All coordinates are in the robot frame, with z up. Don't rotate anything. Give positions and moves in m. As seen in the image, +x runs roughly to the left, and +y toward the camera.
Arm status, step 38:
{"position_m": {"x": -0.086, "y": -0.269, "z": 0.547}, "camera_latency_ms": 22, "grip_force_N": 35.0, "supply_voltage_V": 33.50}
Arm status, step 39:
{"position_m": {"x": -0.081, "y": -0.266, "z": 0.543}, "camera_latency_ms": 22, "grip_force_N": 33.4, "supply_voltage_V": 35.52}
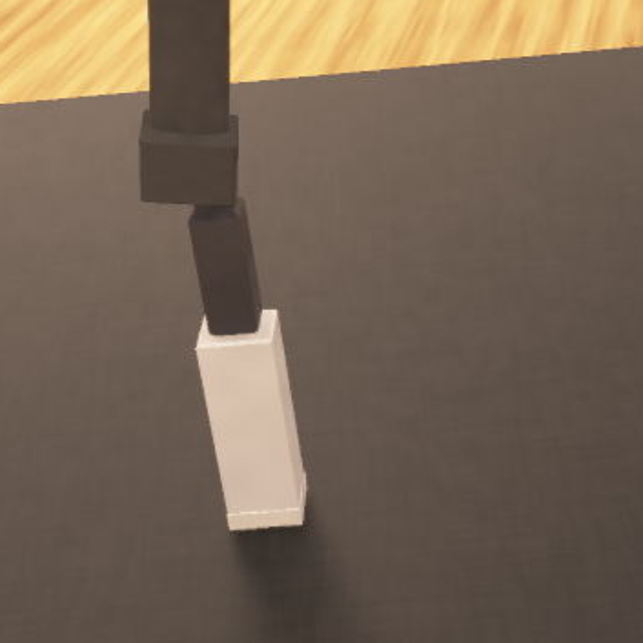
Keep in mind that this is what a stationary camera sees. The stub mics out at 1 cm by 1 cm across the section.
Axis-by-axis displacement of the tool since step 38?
{"x": 0.005, "y": 0.003, "z": -0.004}
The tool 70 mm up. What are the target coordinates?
{"x": -0.081, "y": -0.266, "z": 0.613}
